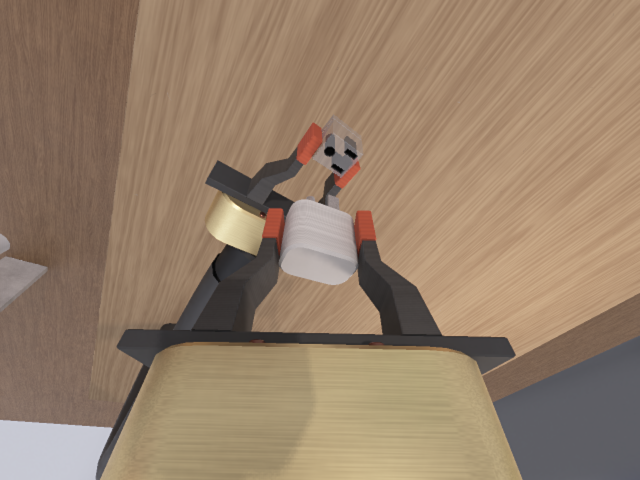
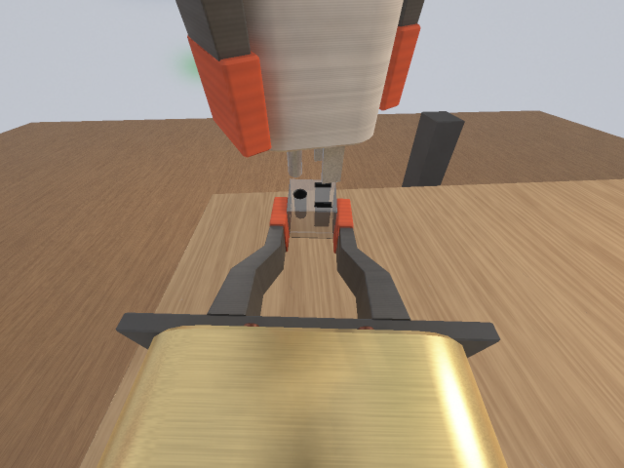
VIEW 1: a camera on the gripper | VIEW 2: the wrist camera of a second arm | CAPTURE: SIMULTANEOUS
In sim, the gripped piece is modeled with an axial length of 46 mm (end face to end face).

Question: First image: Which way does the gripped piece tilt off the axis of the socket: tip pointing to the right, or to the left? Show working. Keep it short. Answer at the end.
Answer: Tip at (320, 202)
30 mm back along its center line: (319, 240)
If it were straight, that would be at (317, 243)
The difference has a component of 2.0 px to the right
At about 2.03 px/mm, that's 2.0 / 2.03 = 1.0 mm
Its tail end leans asin(1.0 / 30) = 2° that way, so its tip points to the left
=> left
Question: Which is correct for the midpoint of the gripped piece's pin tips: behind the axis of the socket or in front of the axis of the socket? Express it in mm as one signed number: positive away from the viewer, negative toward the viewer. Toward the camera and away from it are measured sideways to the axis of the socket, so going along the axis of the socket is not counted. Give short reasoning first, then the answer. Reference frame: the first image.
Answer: The first image: tip at (320, 202), socket at (337, 157)
The second image: tip at (312, 172), socket at (312, 194)
Let g be the gap along the axis, d the offset away from the first image's camera, and s the offset to the right in the first image
s ≈ -9.0 mm
In the first image it looks 24.3 mm out along the axis: 0.53 g + 0.85 d + 0.05 s = 24.3
In the second image it looks 7.6 mm out along the axis: 0.69 g - 0.59 d + 0.42 s = 7.6
Solving: g = 27.0 mm, d = 12.3 mm
=> 12.3
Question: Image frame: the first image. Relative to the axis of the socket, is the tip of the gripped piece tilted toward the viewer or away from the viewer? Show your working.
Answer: If it were straight, the gripped piece would be seen about 42° from end-on
It's seen about 38° from end-on
Its tail end leans 42 - 38 = 4° toward the viewer, so its tip points away from the viewer
=> away
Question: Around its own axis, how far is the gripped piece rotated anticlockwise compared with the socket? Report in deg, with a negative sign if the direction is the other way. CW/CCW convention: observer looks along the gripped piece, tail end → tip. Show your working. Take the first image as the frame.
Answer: Across its tip, its midline runs from (306, 197) to (333, 206)
Matched to the socket, that would run from (308, 195) to (331, 208)
So it's rolled about 12° anticlockwise
=> 12
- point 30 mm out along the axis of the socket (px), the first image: (337, 189)
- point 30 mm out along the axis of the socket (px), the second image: (313, 138)
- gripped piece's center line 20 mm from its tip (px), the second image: (312, 114)
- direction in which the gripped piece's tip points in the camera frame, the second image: [-0.01, 0.62, 0.79]
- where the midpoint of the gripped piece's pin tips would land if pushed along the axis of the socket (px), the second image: (311, 219)
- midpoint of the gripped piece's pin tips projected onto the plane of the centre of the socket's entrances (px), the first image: (322, 173)
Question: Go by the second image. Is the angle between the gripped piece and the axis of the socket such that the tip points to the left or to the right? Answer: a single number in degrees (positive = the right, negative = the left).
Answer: 1
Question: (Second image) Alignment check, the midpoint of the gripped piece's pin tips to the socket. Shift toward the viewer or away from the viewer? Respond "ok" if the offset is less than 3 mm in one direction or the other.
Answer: away
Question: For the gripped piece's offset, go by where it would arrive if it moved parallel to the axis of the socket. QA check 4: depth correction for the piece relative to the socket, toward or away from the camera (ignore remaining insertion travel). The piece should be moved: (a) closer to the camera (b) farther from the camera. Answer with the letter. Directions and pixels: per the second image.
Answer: b
